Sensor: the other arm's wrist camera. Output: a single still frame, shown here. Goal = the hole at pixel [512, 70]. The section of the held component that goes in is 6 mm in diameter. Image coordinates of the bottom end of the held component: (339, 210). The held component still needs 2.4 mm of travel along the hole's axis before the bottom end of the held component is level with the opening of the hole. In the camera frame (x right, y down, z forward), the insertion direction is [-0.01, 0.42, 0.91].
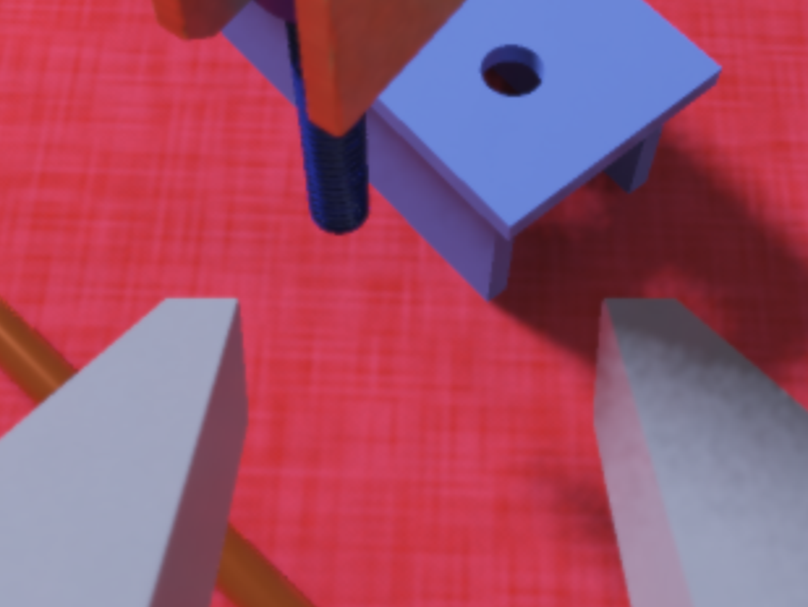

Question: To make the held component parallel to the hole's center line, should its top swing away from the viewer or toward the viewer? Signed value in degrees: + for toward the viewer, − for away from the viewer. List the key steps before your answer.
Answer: If it were straight, the held component would be seen about 32° from end-on
It's seen about 32° from end-on
Its top leans 32 - 32 = 0°
Answer: 0

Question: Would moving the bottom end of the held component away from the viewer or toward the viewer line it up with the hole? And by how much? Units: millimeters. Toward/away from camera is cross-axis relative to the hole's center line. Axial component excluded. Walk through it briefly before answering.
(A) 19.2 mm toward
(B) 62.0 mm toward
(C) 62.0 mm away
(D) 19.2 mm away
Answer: Tip at (339, 210), hole at (512, 70)
Gap along the axis ≈ 2.4 mm
Pushed straight in, it lands at (340, 223)
Its miss has a component of 158.3 px toward the viewer
Scale that way ≈ 8.24 px/mm
Offset = 158.3 / 8.24 = 19.2 mm
Answer: D

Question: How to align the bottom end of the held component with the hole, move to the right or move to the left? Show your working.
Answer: Tip at (339, 210), hole at (512, 70)
Gap along the axis ≈ 2.4 mm
Pushed straight in, it lands at (340, 223)
Its miss has a component of 166.7 px to the left
Scale that way ≈ 9.91 px/mm
Offset = 166.7 / 9.91 = 16.8 mm
Answer: right
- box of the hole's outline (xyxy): [480, 44, 545, 97]
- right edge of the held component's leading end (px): (369, 211)
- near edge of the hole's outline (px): (512, 97)
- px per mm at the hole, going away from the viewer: 7.8
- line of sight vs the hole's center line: 39°
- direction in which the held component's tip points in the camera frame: [-0.01, 0.42, 0.91]
